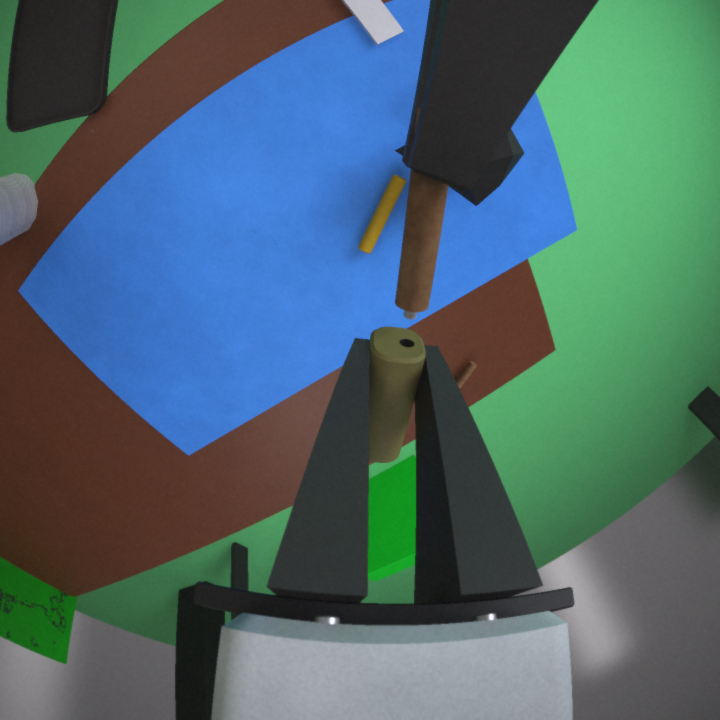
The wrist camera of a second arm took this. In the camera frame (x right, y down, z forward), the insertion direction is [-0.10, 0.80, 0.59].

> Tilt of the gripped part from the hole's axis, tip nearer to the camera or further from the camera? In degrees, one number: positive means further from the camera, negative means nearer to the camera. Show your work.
Tip at (409, 316)
30 mm back along its center line: (422, 231)
If it were straight, that would be at (425, 231)
The difference has a component of 0.5 px nearer to the camera
At about 0.81 px/mm, that's 0.5 / 0.81 = 0.6 mm
Its back end leans asin(0.6 / 30) = 1° that way, so its tip points further from the camera
=> 1

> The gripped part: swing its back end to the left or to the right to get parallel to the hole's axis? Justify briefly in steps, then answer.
Tip at (409, 316)
30 mm back along its center line: (422, 231)
If it were straight, that would be at (425, 231)
The difference has a component of 3.1 px to the left
At about 3.28 px/mm, that's 3.1 / 3.28 = 0.9 mm
Its back end leans asin(0.9 / 30) = 2° that way, so its tip points to the right
=> right

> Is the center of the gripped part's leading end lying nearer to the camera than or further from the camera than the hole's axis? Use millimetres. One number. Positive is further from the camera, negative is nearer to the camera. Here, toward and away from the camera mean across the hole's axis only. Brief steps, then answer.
Tip at (409, 316), hole at (407, 343)
Gap along the axis ≈ 8.4 mm
Pushed straight in, it lands at (405, 336)
Its miss has a component of 5.7 px further from the camera
Scale that way ≈ 1.51 px/mm
Offset = 5.7 / 1.51 = 3.8 mm
=> 3.8
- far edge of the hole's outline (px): (407, 339)
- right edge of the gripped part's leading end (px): (416, 317)
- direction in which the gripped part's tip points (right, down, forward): [-0.07, 0.80, 0.60]
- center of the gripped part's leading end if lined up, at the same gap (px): (411, 322)
